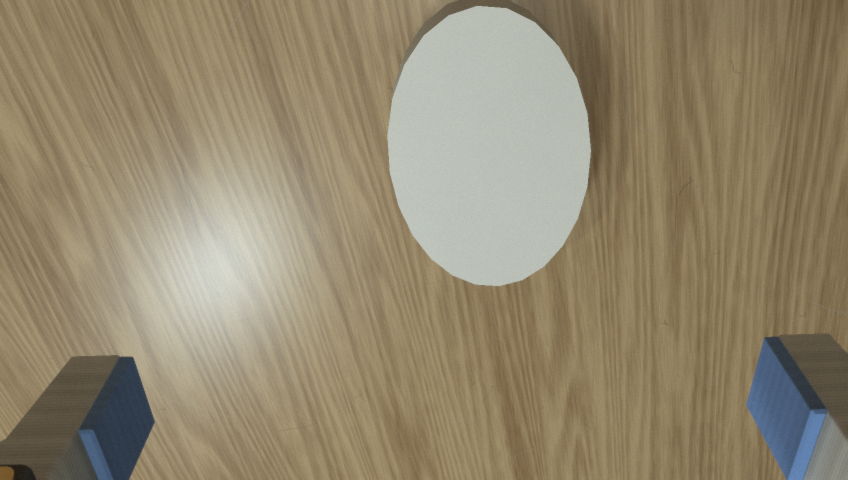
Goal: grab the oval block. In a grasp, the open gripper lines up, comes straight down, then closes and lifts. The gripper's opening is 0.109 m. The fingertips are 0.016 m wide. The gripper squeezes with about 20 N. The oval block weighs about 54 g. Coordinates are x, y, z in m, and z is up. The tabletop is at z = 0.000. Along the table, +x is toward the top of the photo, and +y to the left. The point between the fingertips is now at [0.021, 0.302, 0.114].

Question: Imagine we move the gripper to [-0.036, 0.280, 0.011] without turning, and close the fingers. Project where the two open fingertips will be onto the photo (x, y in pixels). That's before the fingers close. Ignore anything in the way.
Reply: [341, 303] and [656, 293]

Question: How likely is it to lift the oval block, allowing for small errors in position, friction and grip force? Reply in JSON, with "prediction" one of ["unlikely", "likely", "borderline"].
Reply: {"prediction": "unlikely"}

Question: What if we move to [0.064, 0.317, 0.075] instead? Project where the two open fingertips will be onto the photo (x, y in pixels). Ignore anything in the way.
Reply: [92, 83] and [650, 61]

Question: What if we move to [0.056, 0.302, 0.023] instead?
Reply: [235, 49] and [648, 32]
